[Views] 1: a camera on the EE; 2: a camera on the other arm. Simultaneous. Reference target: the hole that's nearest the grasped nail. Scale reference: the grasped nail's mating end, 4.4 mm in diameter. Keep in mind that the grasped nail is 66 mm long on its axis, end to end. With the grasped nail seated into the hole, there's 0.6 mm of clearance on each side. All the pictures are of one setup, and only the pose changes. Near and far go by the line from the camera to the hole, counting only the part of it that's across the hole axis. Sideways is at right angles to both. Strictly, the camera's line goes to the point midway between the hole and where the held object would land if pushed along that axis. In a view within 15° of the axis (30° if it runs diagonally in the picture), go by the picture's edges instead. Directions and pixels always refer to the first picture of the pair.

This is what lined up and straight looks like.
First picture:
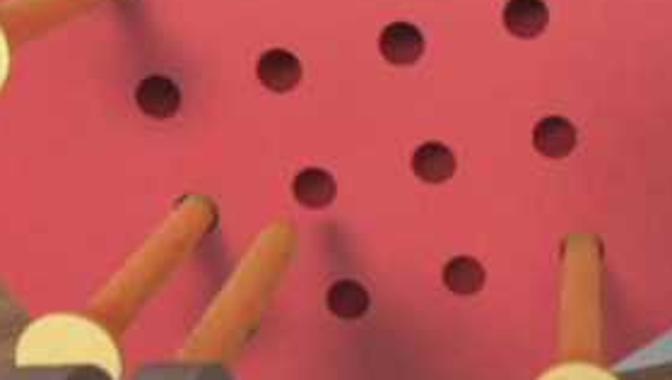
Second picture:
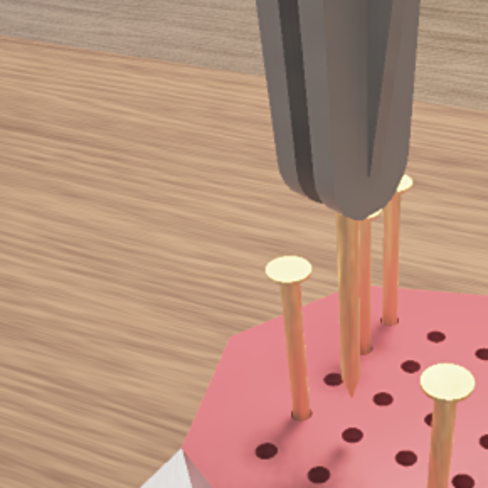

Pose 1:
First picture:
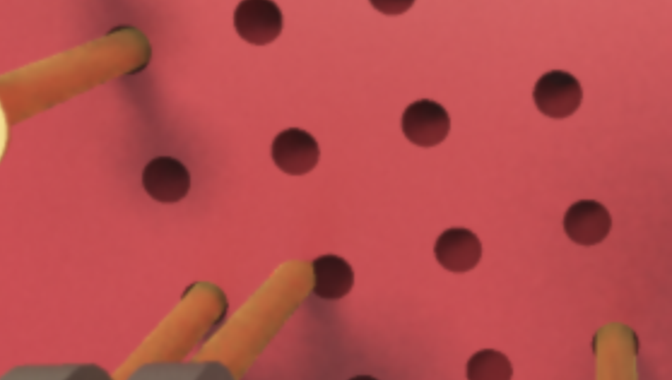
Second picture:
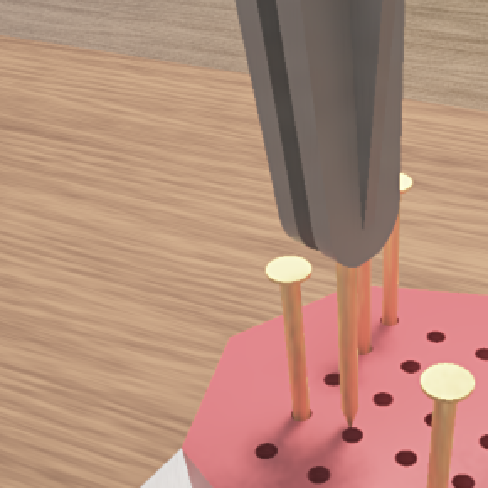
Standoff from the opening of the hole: 0.02 cm

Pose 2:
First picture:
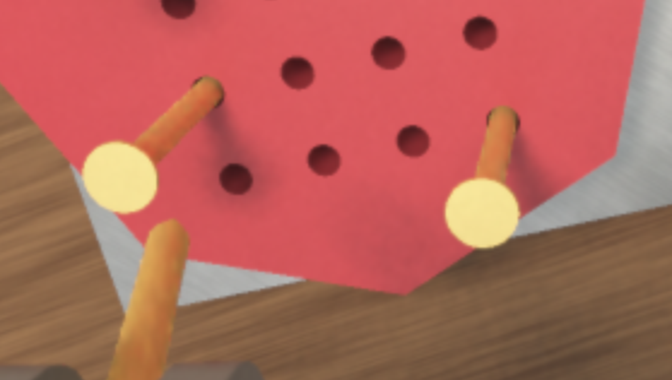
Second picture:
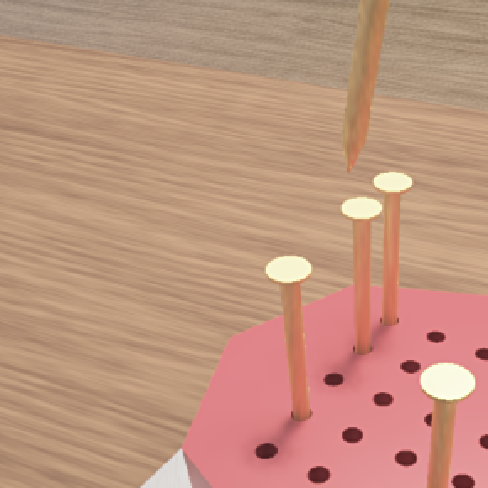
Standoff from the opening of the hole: 6.95 cm

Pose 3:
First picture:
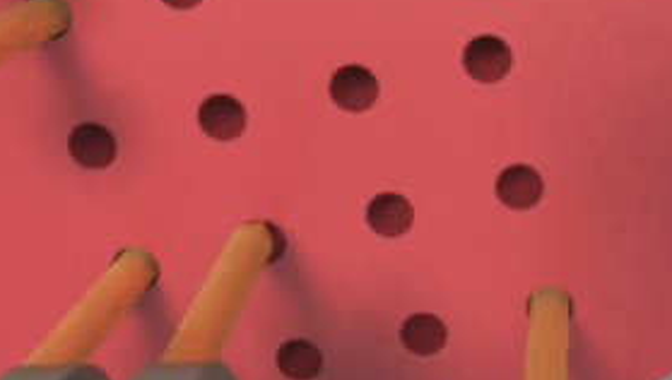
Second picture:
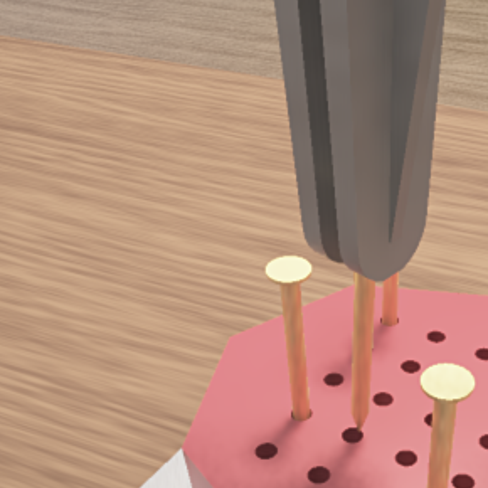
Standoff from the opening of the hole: 0.02 cm

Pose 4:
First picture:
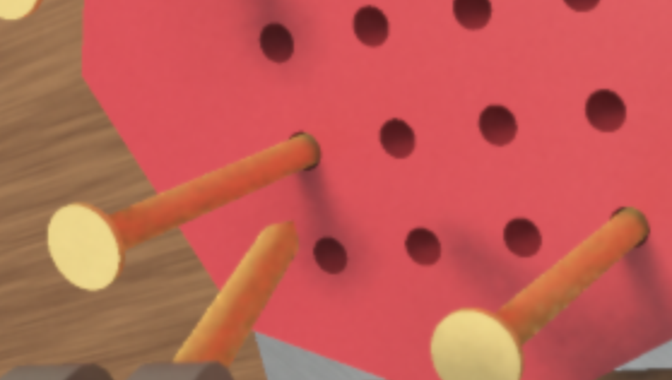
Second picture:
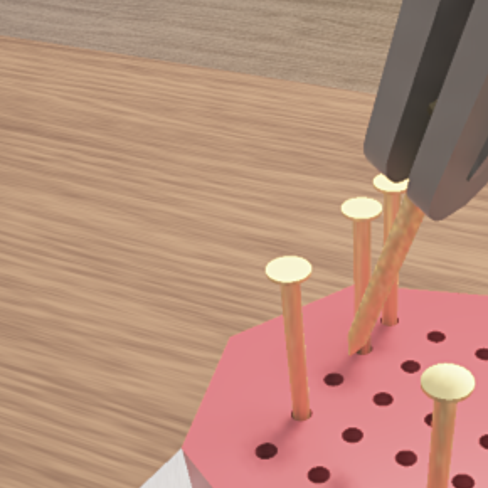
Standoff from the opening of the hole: 2.90 cm

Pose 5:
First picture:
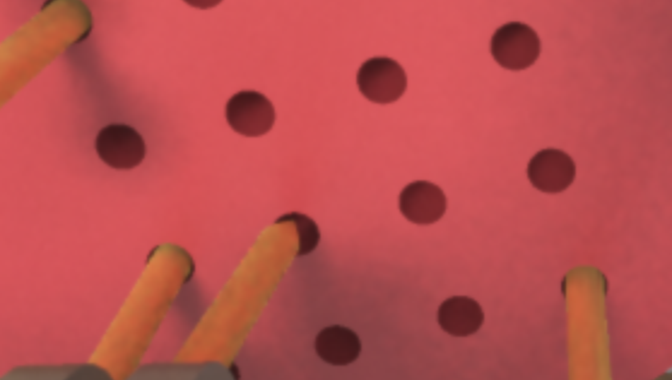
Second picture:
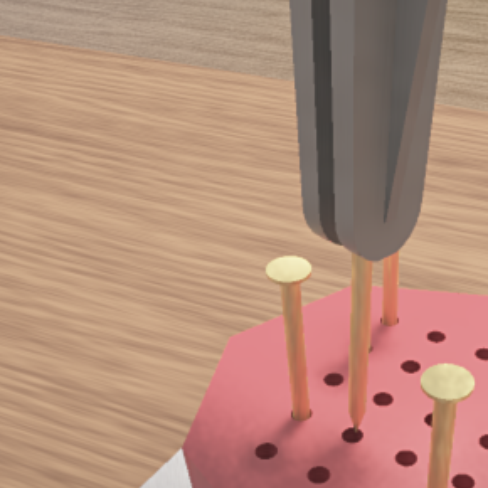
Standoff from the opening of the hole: 0.04 cm
